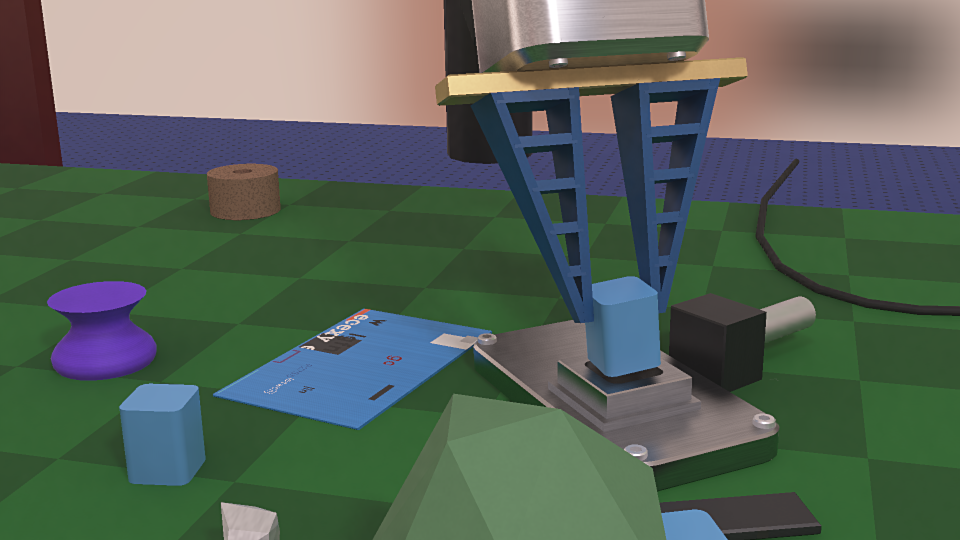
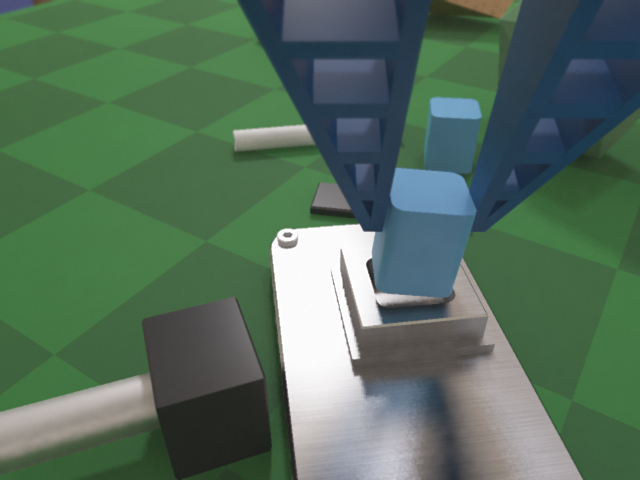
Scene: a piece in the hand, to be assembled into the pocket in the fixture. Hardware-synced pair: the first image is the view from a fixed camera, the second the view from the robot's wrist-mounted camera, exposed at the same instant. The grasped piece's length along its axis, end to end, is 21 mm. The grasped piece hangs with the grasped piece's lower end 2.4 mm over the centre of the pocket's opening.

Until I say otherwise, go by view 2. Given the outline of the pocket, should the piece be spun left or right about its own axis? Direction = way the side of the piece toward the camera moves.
Right
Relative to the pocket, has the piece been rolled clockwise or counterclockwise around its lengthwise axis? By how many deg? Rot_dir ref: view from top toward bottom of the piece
Clockwise, 7.8°
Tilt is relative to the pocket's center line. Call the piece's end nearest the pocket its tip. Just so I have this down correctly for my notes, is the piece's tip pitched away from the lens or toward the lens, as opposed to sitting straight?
Toward
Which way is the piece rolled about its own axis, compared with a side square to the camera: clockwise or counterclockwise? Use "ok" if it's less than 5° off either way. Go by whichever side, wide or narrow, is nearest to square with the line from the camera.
Counterclockwise
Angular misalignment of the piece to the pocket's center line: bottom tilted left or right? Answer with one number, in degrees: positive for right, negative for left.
-5.1
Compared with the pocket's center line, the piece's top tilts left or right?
Right
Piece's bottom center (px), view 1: (623, 360)
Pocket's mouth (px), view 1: (623, 368)
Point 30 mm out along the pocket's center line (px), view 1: (626, 267)
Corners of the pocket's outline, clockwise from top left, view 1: (580, 362), (633, 351), (667, 373), (613, 385)
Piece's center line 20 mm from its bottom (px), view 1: (619, 295)
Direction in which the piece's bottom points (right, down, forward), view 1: [0.10, 0.93, 0.34]
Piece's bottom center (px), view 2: (410, 270)
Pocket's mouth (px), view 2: (409, 278)
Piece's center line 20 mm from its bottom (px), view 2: (428, 196)
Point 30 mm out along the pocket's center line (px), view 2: (423, 164)
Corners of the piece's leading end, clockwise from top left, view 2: (370, 245), (440, 250), (453, 298), (376, 293)
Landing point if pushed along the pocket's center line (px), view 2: (409, 278)
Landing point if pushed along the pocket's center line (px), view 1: (623, 368)
